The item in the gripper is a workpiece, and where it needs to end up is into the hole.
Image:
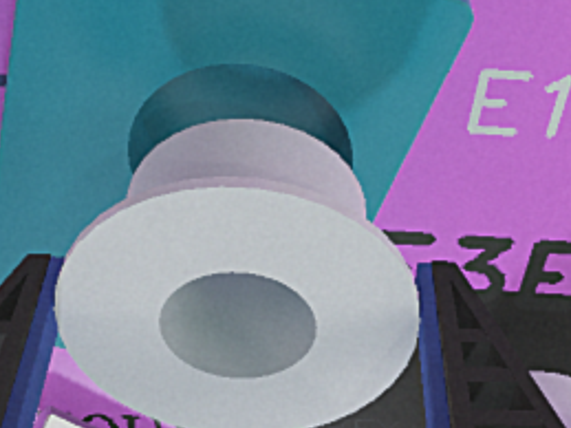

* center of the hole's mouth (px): (240, 161)
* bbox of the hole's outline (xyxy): [128, 63, 352, 244]
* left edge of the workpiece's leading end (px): (126, 206)
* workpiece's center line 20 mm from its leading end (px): (239, 312)
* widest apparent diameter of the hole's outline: 225 px
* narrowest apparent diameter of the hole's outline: 179 px
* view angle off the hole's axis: 37.8 degrees
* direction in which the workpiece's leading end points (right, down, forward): [0.01, -0.71, 0.70]
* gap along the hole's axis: 14.2 mm
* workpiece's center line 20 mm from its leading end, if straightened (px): (238, 312)
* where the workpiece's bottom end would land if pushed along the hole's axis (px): (251, 161)
